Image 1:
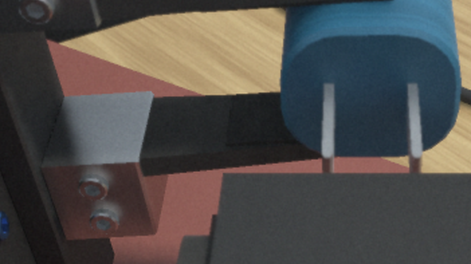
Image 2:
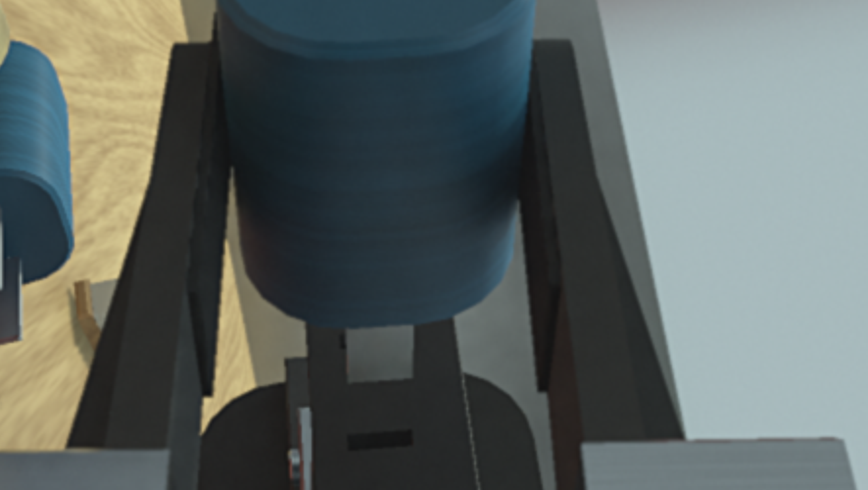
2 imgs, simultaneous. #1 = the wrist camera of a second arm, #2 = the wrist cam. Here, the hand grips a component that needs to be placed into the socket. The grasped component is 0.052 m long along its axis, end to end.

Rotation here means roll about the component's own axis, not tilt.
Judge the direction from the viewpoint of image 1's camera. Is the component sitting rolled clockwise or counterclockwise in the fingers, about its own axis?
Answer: Clockwise

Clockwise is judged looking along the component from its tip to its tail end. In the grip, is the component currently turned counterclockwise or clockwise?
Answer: Clockwise

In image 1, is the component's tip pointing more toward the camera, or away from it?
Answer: Toward
